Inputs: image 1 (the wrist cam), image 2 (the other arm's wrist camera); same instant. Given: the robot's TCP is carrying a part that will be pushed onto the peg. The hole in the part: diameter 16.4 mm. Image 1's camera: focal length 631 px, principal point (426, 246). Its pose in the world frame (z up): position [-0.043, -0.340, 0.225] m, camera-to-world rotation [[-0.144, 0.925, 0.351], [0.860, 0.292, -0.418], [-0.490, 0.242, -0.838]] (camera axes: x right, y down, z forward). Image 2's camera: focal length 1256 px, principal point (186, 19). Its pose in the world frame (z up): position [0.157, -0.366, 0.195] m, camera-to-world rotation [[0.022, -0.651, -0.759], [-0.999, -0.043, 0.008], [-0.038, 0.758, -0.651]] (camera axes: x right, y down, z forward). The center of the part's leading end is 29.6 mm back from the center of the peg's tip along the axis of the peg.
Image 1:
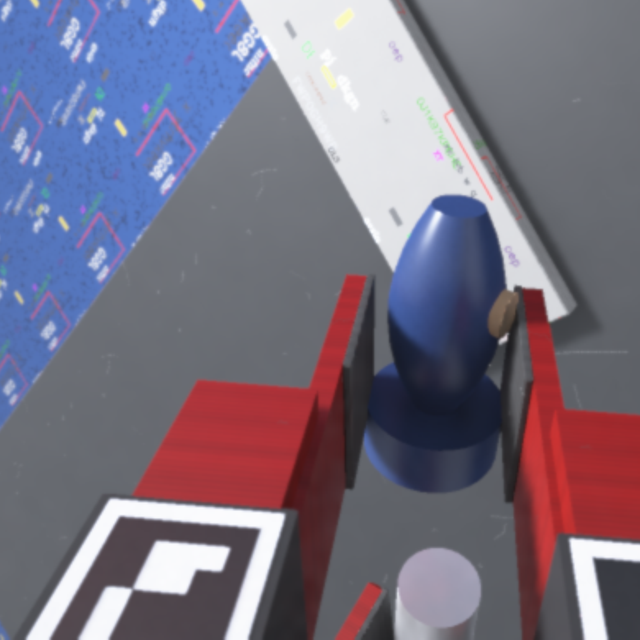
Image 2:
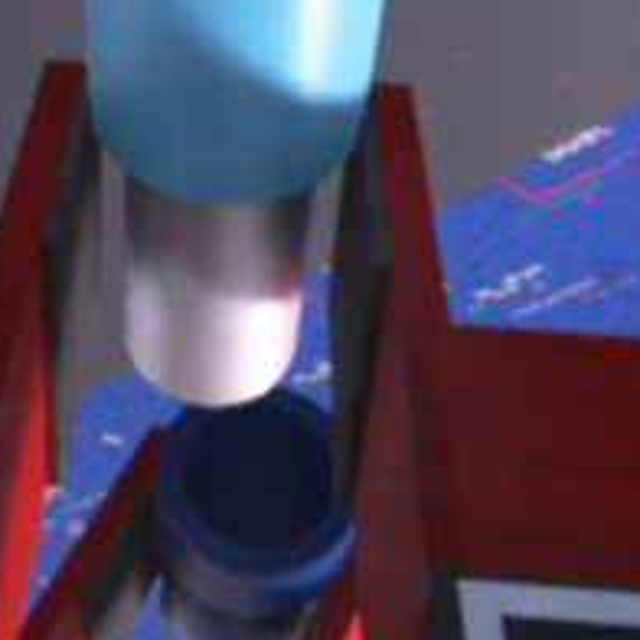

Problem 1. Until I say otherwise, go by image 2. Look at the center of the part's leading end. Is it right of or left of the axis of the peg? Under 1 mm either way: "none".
Right

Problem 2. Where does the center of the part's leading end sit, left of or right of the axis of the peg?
Right

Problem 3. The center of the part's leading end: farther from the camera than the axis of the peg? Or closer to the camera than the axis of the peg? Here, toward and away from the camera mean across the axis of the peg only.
Farther

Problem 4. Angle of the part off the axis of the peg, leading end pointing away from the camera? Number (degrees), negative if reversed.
-1

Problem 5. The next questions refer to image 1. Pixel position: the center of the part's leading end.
(430, 440)

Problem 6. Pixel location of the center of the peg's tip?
(439, 585)

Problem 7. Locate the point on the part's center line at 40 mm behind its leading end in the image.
(456, 227)

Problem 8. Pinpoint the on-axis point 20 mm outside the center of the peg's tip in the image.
(448, 511)

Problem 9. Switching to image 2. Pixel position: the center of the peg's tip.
(210, 329)

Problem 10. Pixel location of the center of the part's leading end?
(258, 472)

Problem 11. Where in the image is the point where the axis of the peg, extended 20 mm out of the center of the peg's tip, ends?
(202, 451)

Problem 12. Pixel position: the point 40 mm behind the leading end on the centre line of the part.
(234, 632)

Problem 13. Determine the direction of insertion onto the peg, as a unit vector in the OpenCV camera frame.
[0.03, -0.76, -0.65]

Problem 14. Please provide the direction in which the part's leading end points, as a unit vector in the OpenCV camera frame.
[0.04, -0.75, -0.66]

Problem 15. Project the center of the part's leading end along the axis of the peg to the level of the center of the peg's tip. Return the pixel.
(279, 300)

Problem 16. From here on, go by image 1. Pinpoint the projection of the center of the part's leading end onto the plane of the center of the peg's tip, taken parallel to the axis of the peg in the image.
(419, 553)
